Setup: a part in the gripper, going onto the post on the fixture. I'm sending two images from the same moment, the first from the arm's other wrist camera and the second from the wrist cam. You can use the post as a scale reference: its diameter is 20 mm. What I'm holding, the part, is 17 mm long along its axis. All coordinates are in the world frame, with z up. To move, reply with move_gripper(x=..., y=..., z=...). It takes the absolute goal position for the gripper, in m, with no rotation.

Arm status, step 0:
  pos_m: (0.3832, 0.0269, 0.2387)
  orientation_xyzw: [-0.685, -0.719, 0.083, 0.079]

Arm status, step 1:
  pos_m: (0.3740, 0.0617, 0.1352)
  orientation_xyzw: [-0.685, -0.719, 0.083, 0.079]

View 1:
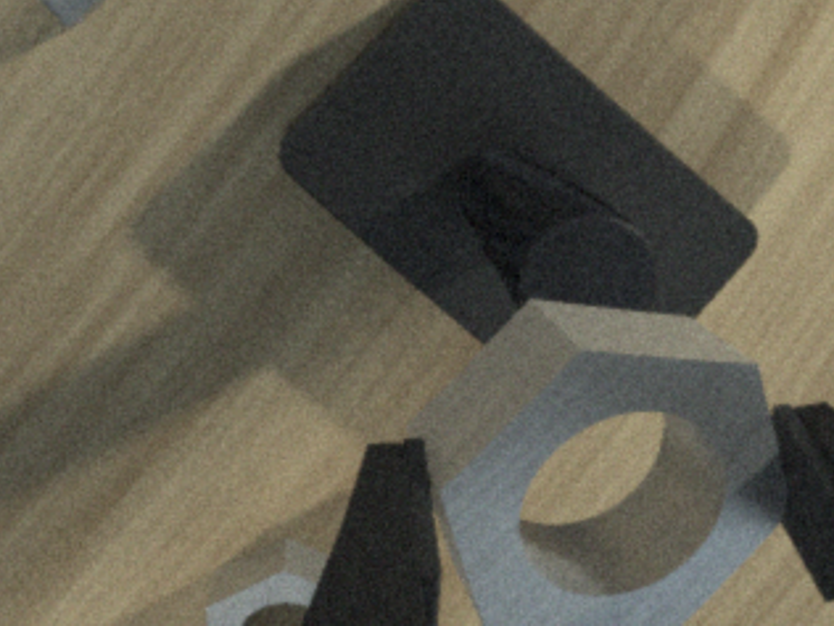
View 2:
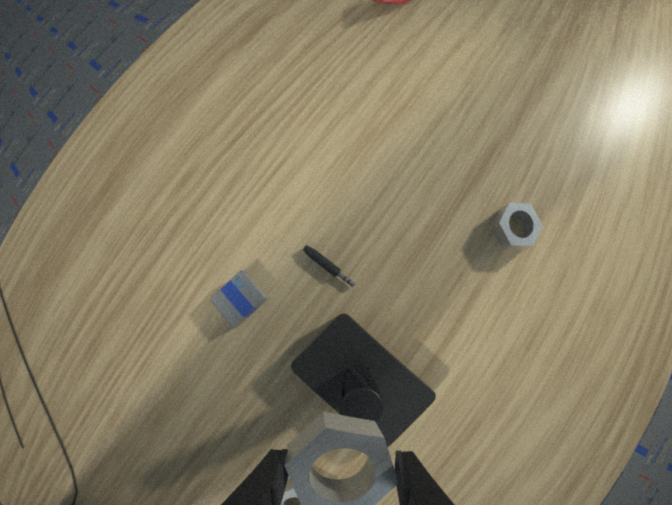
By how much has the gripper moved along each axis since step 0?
(-0.0092, 0.0348, -0.1035)
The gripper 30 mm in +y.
move_gripper(x=0.3740, y=0.0917, z=0.1352)
